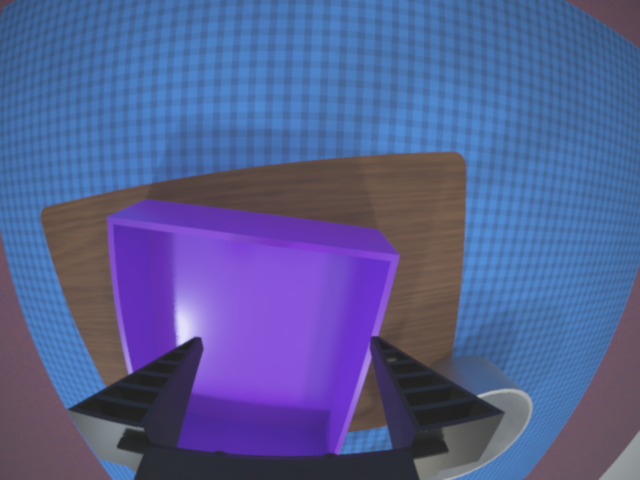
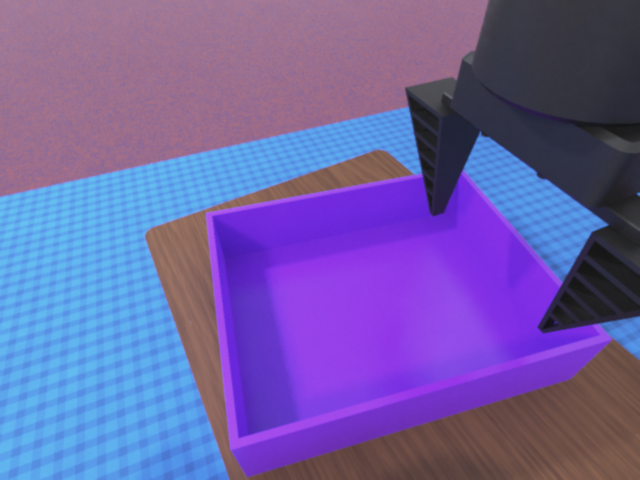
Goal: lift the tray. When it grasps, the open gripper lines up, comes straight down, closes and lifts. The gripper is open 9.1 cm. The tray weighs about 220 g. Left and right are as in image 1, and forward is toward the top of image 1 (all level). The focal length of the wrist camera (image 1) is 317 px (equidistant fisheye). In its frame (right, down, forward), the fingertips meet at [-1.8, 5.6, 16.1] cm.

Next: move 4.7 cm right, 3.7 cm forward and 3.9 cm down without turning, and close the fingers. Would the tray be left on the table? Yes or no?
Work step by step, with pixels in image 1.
Open fingertips: [286, 253] and [432, 251]
Their height above the table: 3.1 cm
Way in: clear.
The fingers overlap it by 2.0 cm from their tips.
Width at the pads: 0.4 cm
Once gripped, the pads press on it head-on.
Weight: about 220 g
Center of mass: [244, 353], 12.7 cm horizontally from the middle of where it's gripped
The pads can hold that.
Answer: No

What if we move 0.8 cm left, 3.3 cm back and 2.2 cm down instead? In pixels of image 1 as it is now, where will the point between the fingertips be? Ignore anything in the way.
[277, 366]

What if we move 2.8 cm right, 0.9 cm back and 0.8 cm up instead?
[339, 365]

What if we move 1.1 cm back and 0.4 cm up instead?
[286, 365]

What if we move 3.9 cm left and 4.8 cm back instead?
[227, 403]
